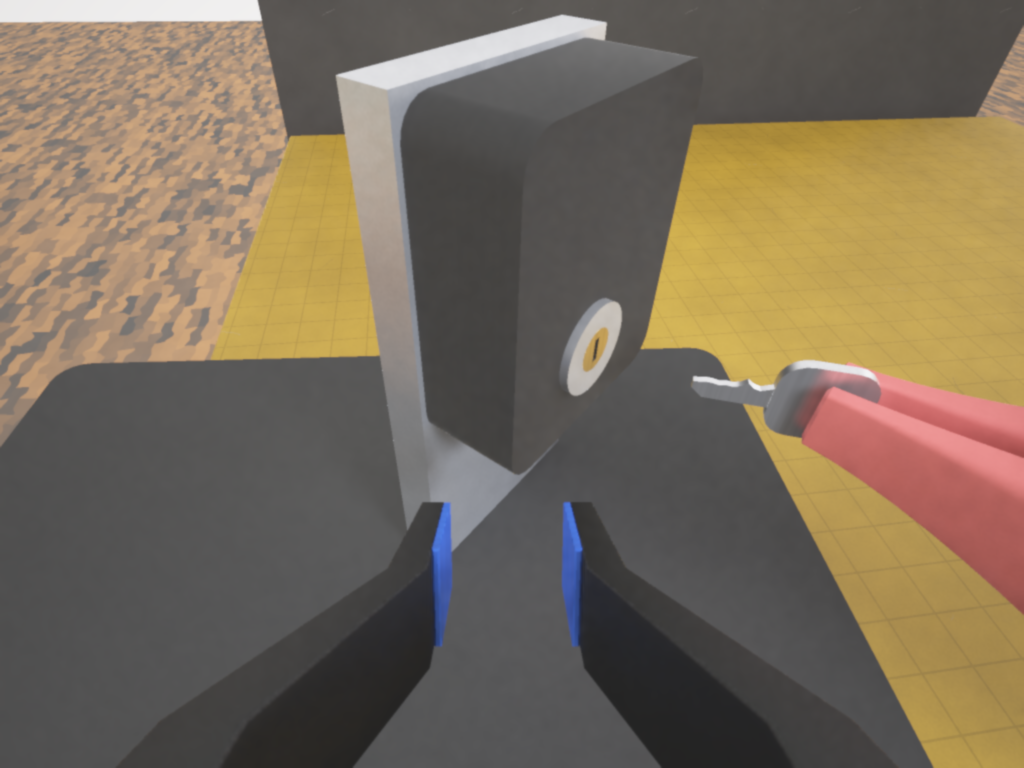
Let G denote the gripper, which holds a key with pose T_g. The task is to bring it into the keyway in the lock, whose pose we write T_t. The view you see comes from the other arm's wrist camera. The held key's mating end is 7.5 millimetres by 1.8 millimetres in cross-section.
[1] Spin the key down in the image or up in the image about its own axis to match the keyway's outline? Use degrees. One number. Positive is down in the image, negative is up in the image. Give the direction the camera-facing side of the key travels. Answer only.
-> -1

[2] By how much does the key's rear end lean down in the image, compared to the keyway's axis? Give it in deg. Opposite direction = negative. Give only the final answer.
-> -15

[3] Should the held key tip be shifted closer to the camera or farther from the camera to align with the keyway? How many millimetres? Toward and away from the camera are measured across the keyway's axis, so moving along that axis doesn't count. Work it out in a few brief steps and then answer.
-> Tip at (692, 382), keyway at (595, 349)
Gap along the axis ≈ 27.2 mm
Pushed straight in, it lands at (602, 342)
Its miss has a component of 3.4 px farther from the camera
Scale that way ≈ 1.22 px/mm
Offset = 3.4 / 1.22 = 2.8 mm
Answer: closer, 2.8 mm

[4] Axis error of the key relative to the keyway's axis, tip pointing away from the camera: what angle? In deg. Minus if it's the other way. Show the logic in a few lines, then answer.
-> If it were straight, the key would be seen about 79° from end-on
It's seen about 98° from end-on
Its rear end leans 98 - 79 = 19° farther from the camera, so its tip points closer to the camera
Answer: -19
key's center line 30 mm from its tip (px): (813, 402)
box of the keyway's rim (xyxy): [592, 336, 599, 362]
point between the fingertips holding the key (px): (821, 401)
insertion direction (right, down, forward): [-0.79, -0.42, 0.44]
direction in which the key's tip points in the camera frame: [-0.97, -0.17, 0.16]
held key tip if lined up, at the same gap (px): (685, 390)
